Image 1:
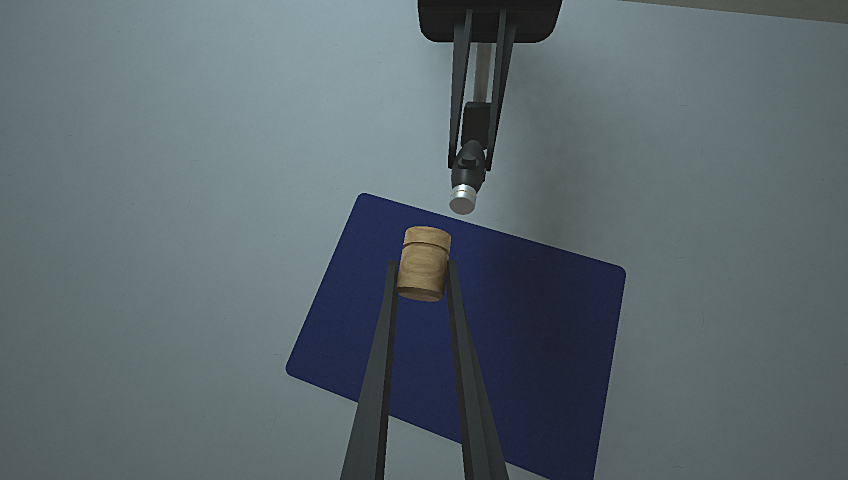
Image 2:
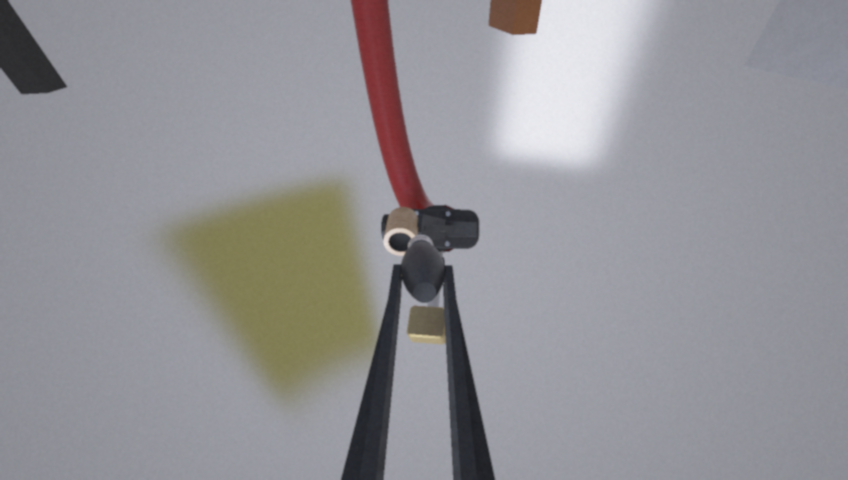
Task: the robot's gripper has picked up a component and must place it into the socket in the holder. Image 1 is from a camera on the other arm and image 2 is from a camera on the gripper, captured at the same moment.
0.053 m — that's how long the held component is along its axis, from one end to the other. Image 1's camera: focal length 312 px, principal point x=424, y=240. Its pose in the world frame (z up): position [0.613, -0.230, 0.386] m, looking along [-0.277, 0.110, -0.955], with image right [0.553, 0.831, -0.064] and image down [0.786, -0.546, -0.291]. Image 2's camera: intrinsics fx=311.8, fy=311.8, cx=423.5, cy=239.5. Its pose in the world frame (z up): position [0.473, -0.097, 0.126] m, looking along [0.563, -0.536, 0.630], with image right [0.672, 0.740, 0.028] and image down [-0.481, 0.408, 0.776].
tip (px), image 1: x=461, y=206
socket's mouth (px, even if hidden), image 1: x=428, y=235
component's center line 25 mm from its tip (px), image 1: x=467, y=175
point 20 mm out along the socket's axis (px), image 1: x=434, y=197
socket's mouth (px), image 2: x=400, y=242
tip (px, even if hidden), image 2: x=420, y=246
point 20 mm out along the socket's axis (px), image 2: x=397, y=262
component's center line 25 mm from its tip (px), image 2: x=422, y=264
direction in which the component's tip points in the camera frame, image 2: [-0.04, -0.31, 0.95]
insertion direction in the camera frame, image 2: [0.01, -0.58, 0.82]
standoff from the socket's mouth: 24 mm
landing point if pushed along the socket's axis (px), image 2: x=421, y=222
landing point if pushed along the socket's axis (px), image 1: x=456, y=249
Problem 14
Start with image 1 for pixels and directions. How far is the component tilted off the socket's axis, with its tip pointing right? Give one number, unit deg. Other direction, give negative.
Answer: -4.0
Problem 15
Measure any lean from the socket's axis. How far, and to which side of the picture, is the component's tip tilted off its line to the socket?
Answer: 4.0° to the left
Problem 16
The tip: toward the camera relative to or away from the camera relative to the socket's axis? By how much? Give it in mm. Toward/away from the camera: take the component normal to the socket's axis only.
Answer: away, 14 mm
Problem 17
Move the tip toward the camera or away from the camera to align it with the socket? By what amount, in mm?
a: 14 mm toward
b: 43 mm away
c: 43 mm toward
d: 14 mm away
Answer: a
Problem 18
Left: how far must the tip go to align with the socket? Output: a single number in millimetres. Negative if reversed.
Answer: 14
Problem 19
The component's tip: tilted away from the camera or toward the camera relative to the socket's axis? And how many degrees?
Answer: toward, 17.1°
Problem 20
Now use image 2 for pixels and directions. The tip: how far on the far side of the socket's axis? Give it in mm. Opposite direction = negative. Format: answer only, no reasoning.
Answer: -16
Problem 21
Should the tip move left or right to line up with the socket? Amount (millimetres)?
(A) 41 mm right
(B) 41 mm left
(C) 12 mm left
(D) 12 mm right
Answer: C
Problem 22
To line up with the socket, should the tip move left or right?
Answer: left
